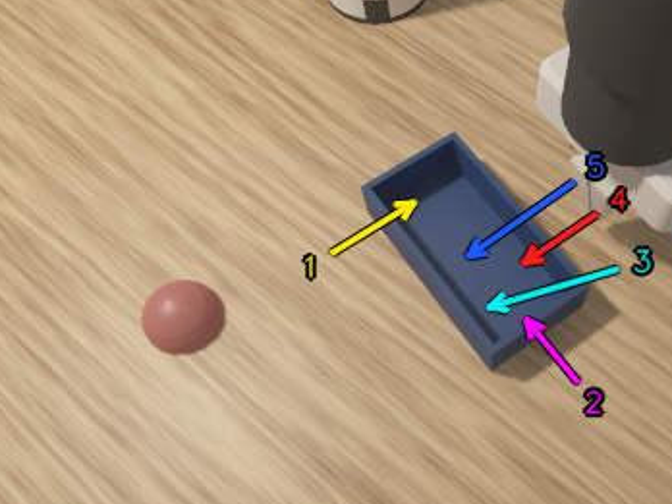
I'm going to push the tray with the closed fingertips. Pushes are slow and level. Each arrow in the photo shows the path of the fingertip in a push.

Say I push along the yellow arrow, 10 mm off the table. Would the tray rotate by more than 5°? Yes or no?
Yes
